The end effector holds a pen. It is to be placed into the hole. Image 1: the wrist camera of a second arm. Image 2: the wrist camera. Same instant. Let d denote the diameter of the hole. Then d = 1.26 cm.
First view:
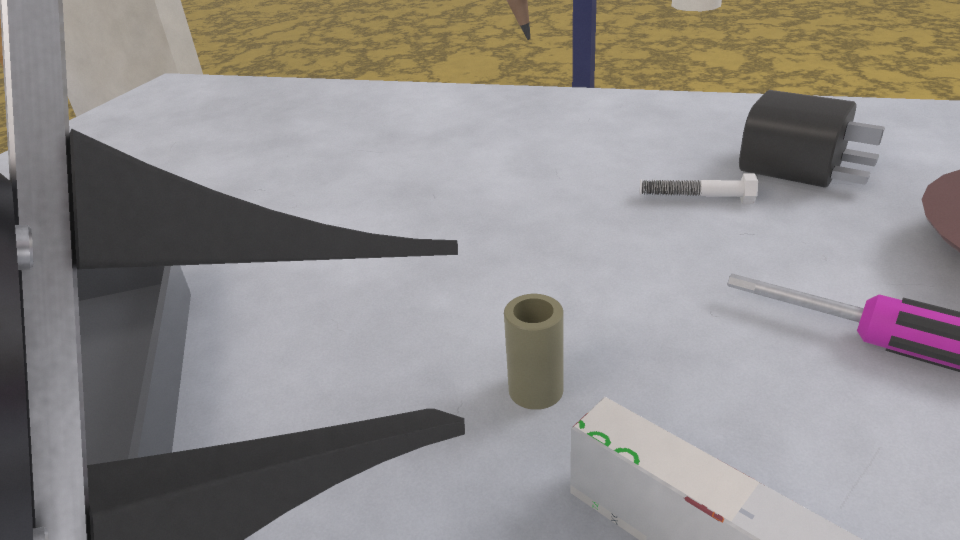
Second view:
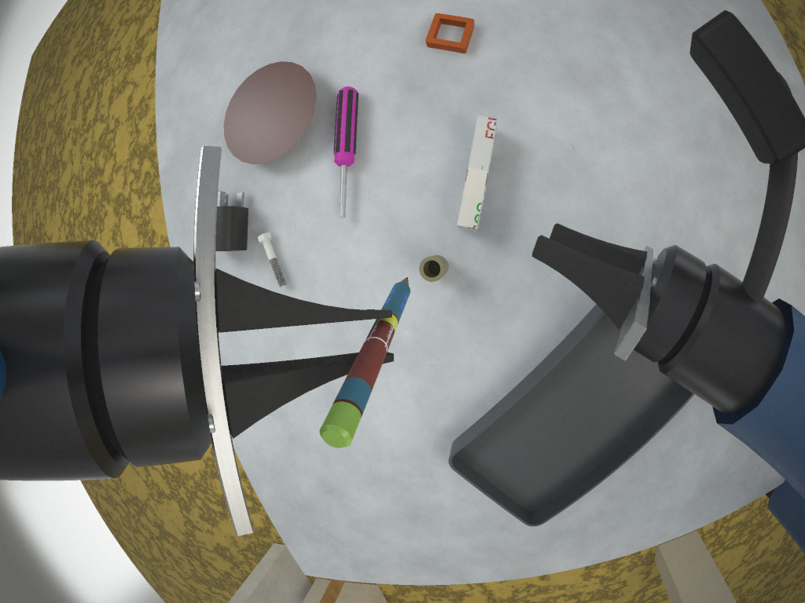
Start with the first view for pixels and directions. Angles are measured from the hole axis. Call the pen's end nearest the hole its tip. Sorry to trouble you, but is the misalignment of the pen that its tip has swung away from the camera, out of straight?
No

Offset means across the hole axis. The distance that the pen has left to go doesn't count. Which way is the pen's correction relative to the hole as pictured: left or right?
Left

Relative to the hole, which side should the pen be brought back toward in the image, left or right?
Left

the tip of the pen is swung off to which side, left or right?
right
